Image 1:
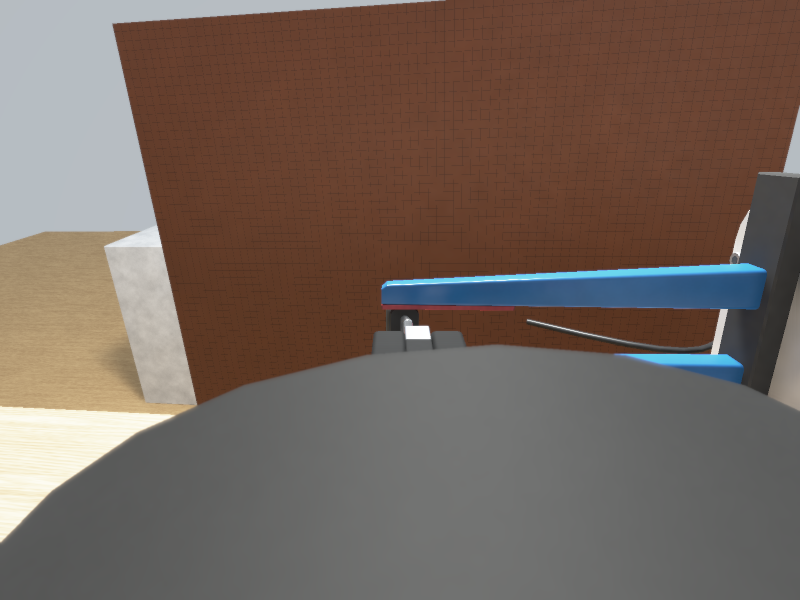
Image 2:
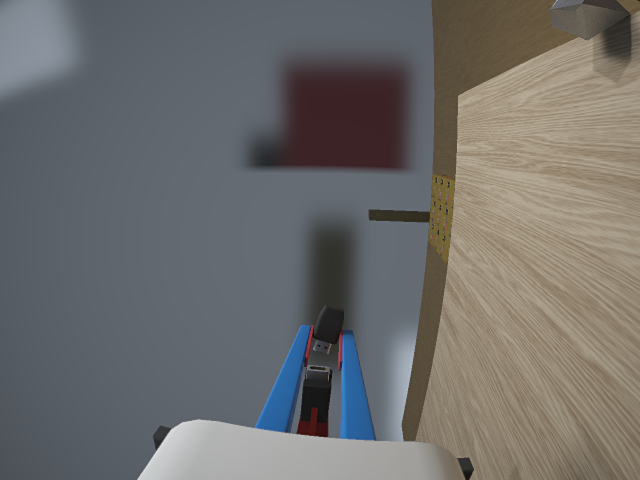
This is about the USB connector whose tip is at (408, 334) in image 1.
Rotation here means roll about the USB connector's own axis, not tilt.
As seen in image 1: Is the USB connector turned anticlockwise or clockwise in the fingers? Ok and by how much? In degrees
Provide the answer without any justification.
1° clockwise
